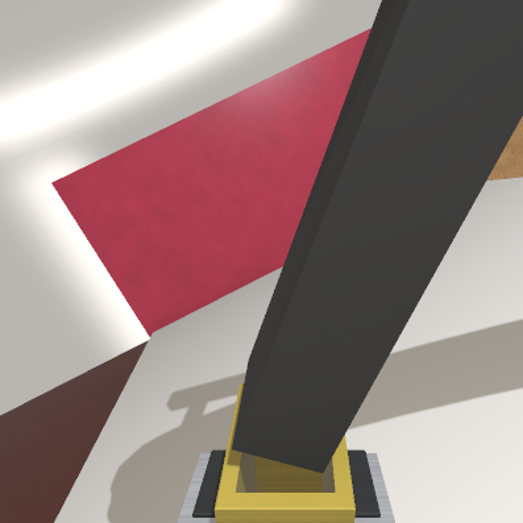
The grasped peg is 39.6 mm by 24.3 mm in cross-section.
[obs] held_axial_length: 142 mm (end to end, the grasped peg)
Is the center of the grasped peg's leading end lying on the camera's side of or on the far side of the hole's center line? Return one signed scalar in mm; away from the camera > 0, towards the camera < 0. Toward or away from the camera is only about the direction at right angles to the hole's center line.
6
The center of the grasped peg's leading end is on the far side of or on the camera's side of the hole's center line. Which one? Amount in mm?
Far side, 6 mm
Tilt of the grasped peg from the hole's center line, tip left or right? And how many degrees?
Left, 20°
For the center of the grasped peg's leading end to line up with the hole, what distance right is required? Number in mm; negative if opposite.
2
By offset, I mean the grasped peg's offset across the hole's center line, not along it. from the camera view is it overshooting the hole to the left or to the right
to the left
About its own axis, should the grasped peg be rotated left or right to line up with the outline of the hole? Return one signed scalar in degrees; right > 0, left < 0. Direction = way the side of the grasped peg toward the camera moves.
0
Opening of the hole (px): [287, 434]
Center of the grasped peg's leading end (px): [280, 409]
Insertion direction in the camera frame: [0.00, 0.88, 0.48]
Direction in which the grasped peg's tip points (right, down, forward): [-0.34, 0.83, 0.44]
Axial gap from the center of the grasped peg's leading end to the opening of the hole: 4 mm
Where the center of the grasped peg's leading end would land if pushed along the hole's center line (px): [281, 421]
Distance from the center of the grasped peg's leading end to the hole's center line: 6 mm
